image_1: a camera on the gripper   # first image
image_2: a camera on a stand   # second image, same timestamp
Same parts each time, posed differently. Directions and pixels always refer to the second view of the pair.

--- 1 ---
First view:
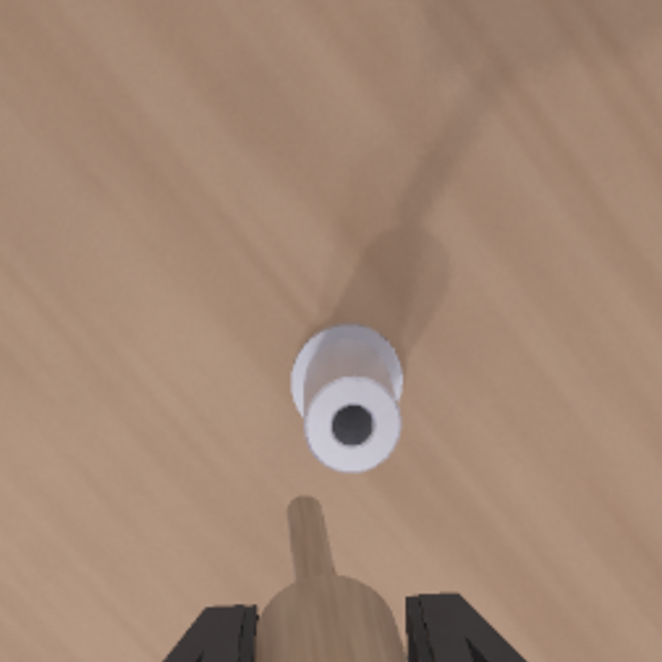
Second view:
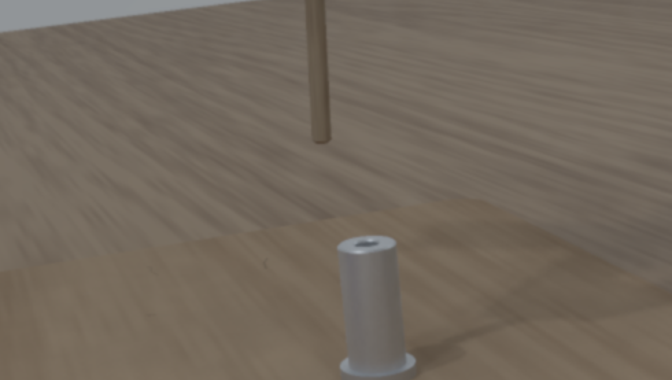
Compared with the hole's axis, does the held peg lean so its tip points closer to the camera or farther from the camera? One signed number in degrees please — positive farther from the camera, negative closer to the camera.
1
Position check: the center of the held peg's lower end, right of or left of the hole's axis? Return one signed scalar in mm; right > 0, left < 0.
-8
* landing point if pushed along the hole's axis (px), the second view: (332, 248)
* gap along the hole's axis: 24 mm

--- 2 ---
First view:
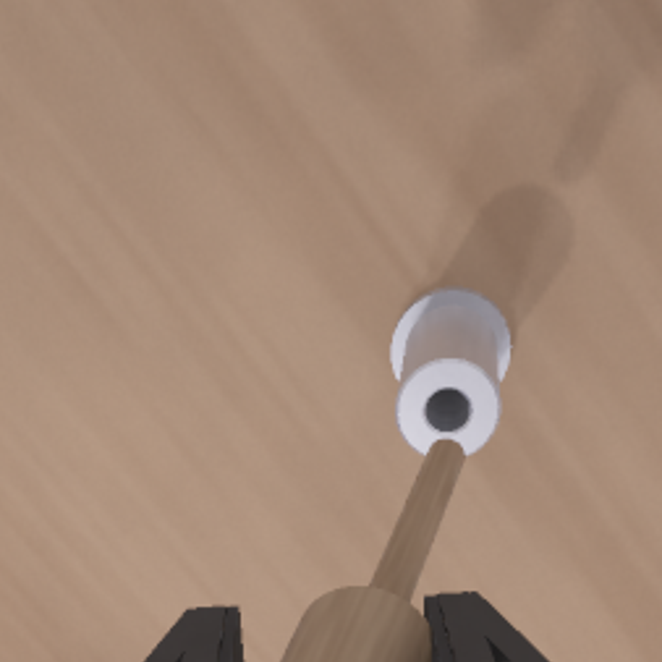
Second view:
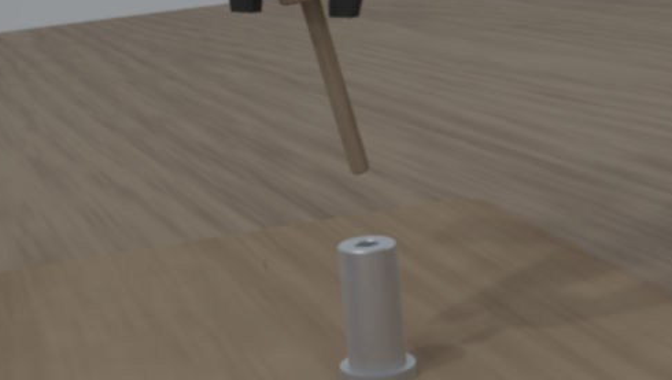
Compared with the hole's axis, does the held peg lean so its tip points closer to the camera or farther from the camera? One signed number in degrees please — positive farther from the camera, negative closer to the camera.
3
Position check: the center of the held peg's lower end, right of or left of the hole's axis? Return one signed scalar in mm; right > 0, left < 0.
0
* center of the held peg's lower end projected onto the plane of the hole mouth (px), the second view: (367, 243)
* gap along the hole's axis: 17 mm

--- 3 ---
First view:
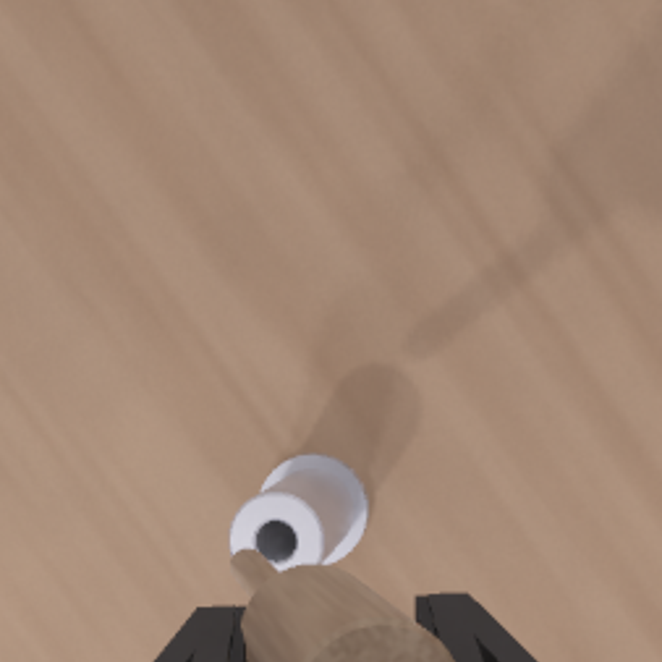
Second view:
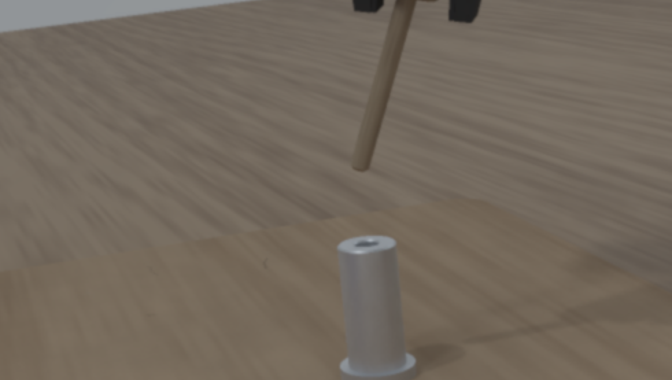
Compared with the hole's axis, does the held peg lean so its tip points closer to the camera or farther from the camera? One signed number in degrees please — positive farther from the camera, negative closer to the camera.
6
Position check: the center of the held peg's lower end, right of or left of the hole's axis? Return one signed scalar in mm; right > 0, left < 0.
0
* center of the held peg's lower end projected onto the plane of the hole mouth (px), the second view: (365, 243)
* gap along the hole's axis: 17 mm

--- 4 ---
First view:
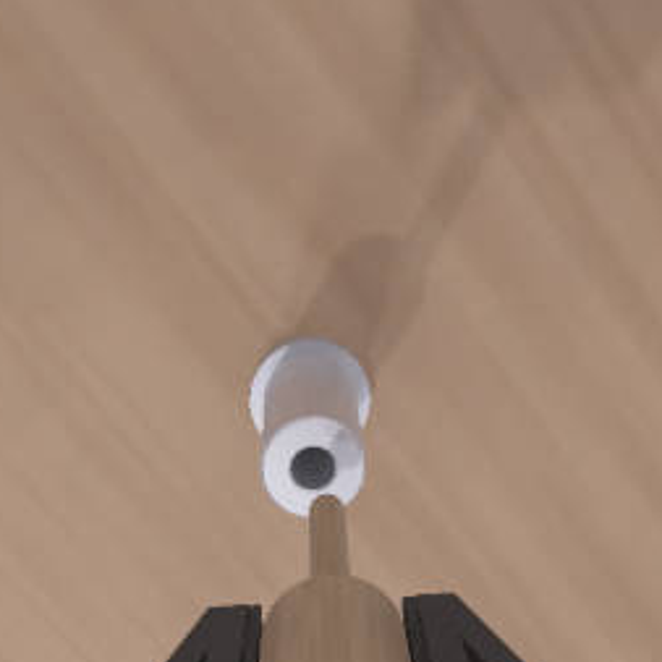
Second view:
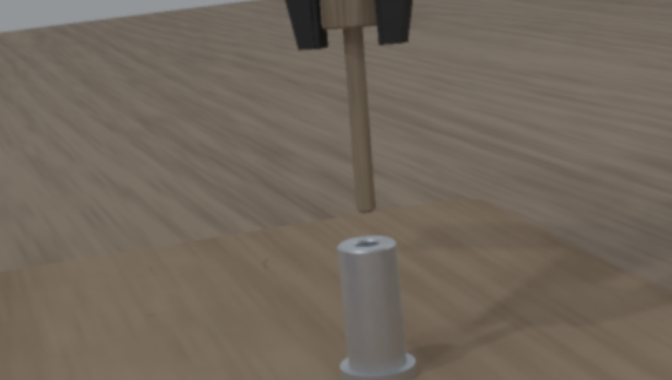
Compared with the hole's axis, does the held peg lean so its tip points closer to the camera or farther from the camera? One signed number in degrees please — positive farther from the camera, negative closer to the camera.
-5
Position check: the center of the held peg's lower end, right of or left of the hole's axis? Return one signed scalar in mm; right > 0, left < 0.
1
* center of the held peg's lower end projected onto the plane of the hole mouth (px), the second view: (369, 246)
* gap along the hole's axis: 8 mm

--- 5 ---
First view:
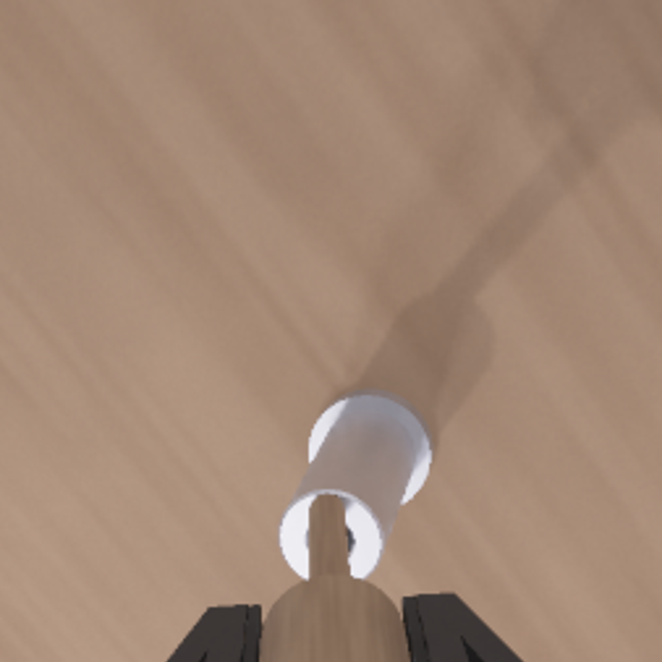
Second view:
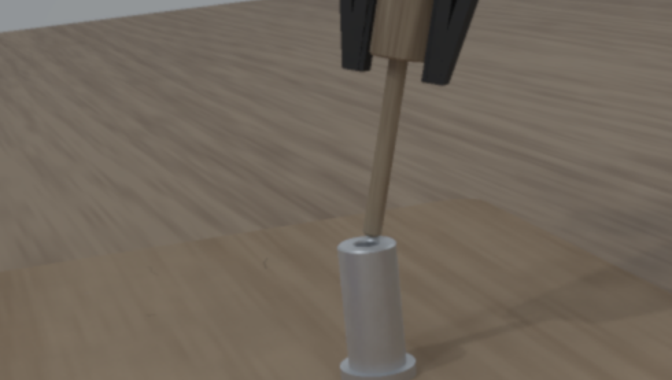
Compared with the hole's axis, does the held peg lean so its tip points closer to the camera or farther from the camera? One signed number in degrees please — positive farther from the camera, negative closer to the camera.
-2
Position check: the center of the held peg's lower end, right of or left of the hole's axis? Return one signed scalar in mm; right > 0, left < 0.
1
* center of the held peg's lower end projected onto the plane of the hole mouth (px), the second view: (371, 238)
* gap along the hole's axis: 1 mm
